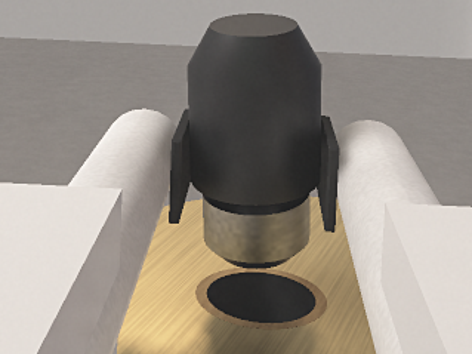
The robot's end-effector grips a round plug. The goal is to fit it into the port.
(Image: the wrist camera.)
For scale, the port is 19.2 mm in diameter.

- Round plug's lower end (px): (256, 249)
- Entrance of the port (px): (261, 296)
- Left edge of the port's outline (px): (206, 291)
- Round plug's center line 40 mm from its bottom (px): (253, 29)
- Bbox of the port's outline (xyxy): [206, 272, 315, 323]
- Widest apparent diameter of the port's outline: 109 px
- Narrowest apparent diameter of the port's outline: 50 px
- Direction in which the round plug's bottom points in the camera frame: [0.02, 0.98, 0.22]
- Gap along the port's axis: 8.2 mm
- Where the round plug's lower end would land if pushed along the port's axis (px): (253, 293)
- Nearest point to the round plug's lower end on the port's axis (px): (264, 251)
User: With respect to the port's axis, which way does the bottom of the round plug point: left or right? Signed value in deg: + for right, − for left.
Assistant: +5
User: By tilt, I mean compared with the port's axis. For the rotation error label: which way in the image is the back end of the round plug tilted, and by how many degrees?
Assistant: Left, 5°
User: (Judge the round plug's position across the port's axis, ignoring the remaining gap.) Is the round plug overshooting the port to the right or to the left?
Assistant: left
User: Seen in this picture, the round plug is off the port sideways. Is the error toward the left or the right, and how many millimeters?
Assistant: Toward the left, 1.4 mm
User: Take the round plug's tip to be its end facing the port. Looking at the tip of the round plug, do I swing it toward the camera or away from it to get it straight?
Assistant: Toward
